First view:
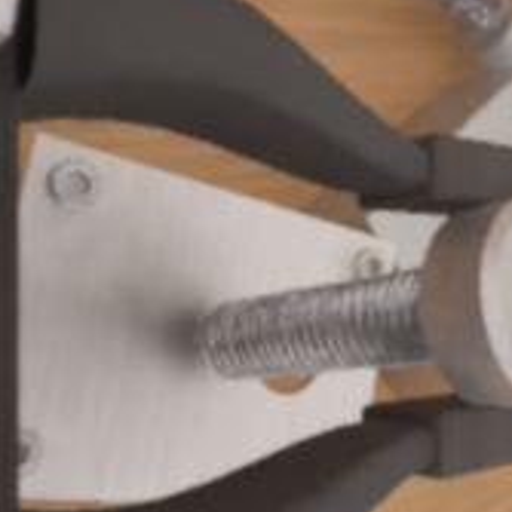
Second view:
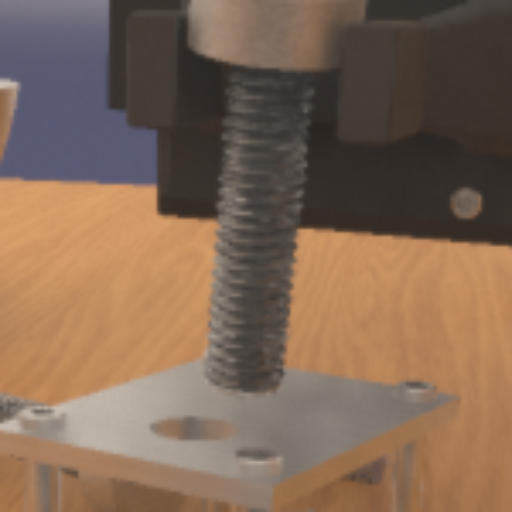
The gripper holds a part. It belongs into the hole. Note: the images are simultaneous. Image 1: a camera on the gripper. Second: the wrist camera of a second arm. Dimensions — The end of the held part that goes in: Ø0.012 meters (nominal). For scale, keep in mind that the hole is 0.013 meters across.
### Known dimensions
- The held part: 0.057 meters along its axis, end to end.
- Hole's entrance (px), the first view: [289, 354]
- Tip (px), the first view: [230, 341]
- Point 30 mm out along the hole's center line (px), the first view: [409, 361]
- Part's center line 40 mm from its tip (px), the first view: [437, 313]
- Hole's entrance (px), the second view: [194, 428]
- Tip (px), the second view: [243, 383]
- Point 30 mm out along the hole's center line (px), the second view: [201, 212]
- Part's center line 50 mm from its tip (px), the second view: [275, 27]
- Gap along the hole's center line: 4 mm
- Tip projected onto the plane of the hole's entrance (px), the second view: [241, 411]
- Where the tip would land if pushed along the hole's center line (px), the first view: [215, 340]
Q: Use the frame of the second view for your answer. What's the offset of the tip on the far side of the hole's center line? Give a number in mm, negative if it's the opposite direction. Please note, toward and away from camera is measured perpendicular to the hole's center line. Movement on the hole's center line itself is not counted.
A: 11
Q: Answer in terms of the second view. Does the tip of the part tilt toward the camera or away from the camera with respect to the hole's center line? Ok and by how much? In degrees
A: Away, 10 deg
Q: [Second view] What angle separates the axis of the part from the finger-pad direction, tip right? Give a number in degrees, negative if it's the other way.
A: -5
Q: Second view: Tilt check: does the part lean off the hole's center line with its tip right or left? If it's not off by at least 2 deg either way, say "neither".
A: Left
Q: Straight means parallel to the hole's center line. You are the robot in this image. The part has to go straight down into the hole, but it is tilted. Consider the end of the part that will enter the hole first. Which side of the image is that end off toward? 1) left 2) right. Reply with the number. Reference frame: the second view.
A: 1
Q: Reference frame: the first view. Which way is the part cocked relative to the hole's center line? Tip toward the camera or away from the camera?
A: Toward
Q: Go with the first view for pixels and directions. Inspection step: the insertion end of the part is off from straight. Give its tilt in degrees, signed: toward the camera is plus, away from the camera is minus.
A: 8°
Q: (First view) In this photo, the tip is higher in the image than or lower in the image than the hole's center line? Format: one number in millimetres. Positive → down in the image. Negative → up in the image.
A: -2
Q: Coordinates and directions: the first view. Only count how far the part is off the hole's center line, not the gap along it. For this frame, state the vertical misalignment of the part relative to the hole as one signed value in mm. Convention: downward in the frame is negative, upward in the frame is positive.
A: +2 mm
